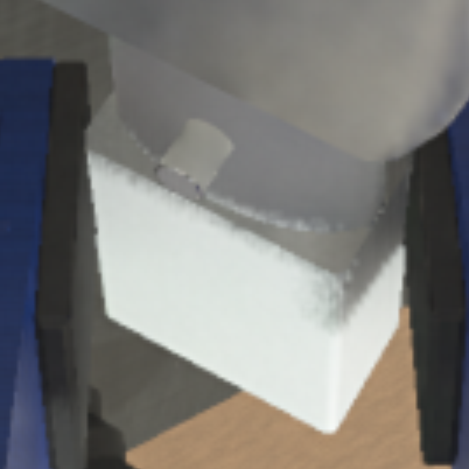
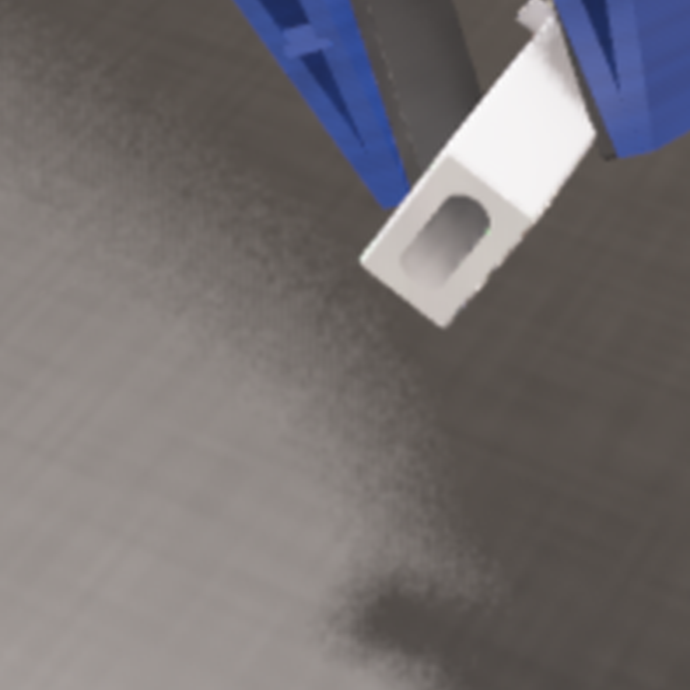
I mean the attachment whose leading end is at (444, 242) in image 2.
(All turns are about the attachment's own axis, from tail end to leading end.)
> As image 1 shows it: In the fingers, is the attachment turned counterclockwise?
no
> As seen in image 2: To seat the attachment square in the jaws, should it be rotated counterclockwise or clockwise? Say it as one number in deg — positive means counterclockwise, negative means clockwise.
-31
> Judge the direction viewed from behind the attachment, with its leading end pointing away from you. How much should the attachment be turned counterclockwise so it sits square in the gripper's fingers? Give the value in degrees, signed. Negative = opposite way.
31
